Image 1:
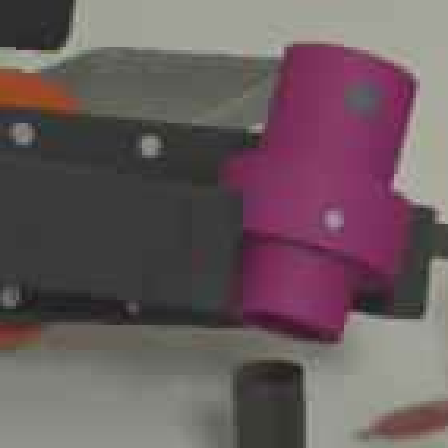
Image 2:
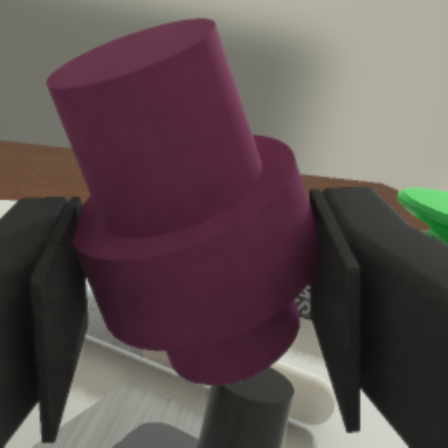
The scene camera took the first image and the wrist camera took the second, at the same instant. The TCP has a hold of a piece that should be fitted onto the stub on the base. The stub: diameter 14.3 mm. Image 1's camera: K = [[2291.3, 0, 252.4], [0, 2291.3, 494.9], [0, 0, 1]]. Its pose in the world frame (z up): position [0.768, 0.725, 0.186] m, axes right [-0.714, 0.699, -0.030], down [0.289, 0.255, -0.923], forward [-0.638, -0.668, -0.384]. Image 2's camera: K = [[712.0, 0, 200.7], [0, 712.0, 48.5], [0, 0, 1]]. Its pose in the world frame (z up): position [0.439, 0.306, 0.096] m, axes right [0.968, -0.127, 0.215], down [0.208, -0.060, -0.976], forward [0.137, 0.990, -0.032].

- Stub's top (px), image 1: (267, 371)
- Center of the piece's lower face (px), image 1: (283, 325)
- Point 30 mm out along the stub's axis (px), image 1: (263, 221)
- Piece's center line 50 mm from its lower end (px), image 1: (347, 83)
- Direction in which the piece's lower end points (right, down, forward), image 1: [-0.26, 0.96, -0.10]
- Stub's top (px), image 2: (254, 380)
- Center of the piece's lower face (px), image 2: (234, 335)
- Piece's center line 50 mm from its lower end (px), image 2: (137, 67)
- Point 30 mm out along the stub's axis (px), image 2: (291, 212)
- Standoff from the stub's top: 0.77 cm
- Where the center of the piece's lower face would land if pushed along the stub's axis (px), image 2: (224, 378)
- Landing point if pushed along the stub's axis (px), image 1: (284, 363)
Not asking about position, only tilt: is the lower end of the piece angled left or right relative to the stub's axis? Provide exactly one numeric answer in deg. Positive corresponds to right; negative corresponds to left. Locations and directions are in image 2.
+28
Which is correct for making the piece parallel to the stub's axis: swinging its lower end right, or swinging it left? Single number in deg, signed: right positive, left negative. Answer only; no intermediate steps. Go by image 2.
-28
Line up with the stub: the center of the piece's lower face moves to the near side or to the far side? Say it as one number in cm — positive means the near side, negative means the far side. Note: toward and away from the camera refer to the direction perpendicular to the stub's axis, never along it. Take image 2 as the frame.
-0.26
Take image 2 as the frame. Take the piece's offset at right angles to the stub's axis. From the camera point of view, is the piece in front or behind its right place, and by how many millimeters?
In front, 2.6 mm
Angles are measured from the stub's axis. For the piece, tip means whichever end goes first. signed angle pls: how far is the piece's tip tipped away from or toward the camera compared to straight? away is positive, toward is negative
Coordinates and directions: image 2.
+18°
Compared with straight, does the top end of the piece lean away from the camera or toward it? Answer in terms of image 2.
toward
